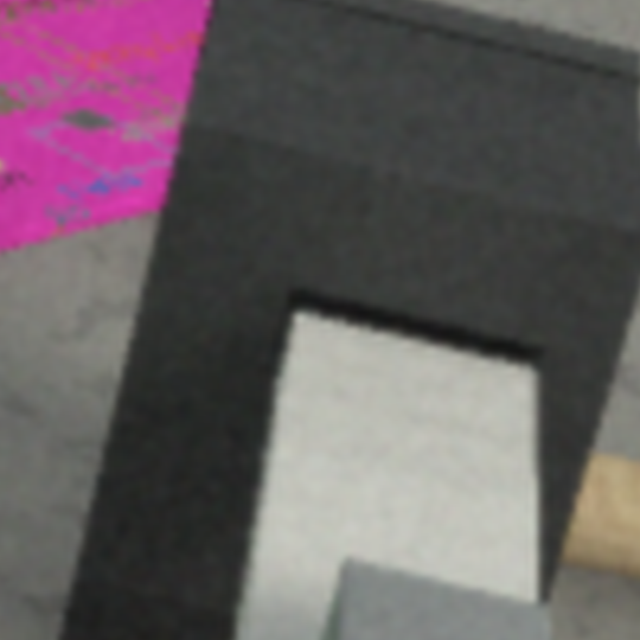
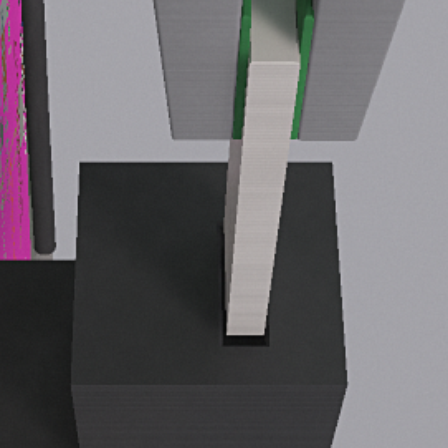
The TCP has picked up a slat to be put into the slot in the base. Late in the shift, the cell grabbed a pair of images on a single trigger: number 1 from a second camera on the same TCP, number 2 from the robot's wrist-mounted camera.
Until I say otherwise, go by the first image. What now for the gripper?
It's lined up and straight, so slide it straight in.
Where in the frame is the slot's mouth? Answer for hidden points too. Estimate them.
(403, 358)
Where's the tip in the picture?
(406, 371)
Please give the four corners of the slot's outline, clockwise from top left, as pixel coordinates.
(290, 291), (537, 351), (516, 423), (271, 364)
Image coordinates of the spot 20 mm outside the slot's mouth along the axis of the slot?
(394, 492)
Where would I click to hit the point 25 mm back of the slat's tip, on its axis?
(393, 546)
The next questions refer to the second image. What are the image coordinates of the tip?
(243, 277)
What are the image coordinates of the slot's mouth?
(242, 282)
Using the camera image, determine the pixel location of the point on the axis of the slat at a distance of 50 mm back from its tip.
(264, 62)
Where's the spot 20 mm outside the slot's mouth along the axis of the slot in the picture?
(249, 210)
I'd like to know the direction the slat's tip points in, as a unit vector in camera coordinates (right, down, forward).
[-0.01, 0.55, 0.84]
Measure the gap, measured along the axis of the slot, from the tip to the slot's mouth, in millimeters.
2.0 mm
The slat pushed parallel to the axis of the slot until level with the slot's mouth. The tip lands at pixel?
(242, 284)
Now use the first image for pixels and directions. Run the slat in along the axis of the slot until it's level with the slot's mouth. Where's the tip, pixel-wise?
(407, 358)
